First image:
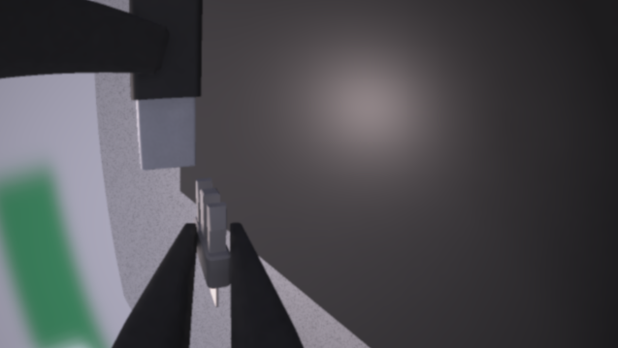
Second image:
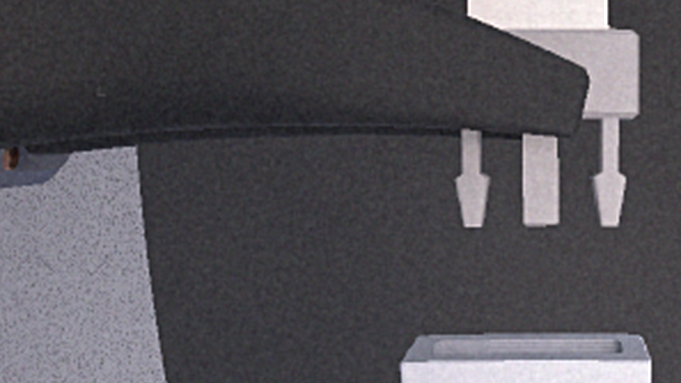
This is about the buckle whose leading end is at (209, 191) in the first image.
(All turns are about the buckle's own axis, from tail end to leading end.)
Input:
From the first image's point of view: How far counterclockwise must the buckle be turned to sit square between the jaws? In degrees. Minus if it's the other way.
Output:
-15

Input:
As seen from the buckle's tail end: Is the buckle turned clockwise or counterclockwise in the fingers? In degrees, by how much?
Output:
clockwise, 15°

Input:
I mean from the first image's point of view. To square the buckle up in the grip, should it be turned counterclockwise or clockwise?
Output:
clockwise
